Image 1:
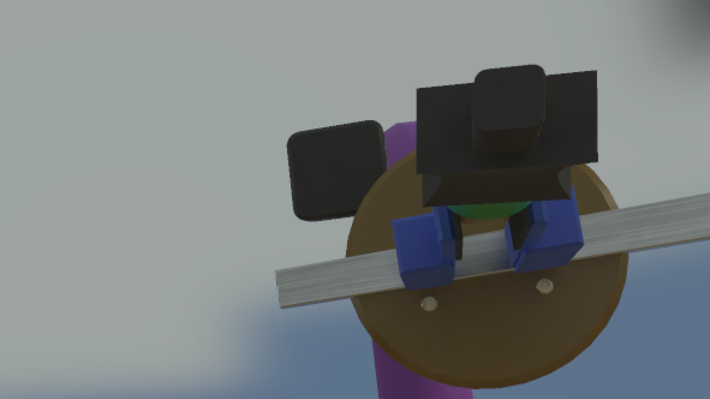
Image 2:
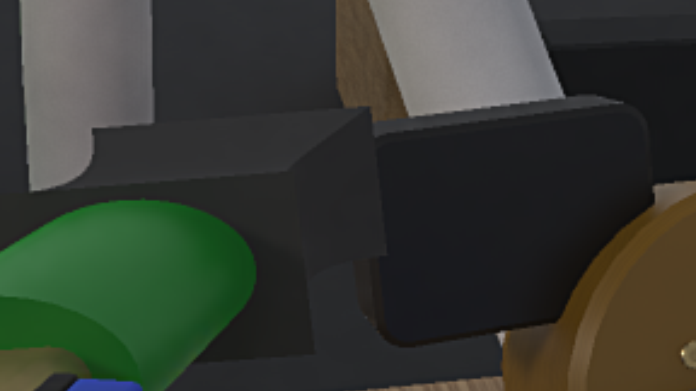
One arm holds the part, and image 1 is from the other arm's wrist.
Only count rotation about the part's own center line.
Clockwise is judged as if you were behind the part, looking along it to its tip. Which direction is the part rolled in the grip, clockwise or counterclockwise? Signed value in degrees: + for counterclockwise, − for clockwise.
8
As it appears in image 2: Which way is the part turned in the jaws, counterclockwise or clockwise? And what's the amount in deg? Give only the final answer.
8 degrees counterclockwise
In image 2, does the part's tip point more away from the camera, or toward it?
away
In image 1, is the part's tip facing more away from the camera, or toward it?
toward
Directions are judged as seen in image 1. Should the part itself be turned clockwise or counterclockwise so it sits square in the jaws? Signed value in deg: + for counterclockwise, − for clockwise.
8
